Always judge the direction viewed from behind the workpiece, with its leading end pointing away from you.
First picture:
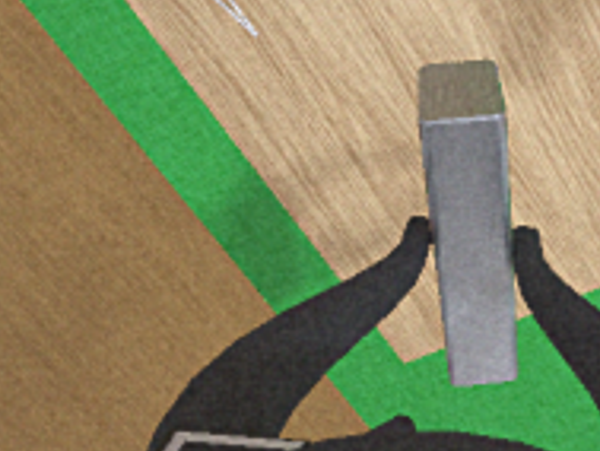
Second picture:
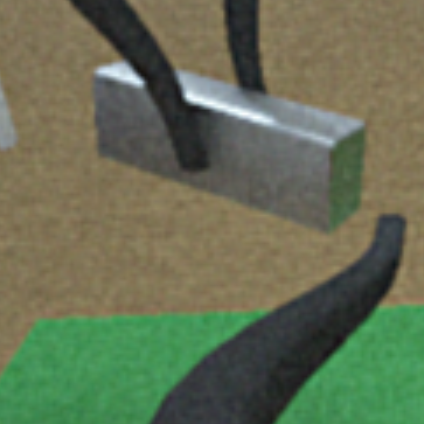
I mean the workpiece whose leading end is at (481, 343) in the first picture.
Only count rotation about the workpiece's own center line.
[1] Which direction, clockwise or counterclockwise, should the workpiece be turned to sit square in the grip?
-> clockwise

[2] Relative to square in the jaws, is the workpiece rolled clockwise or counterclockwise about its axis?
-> counterclockwise

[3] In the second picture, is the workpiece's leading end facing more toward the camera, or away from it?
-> toward
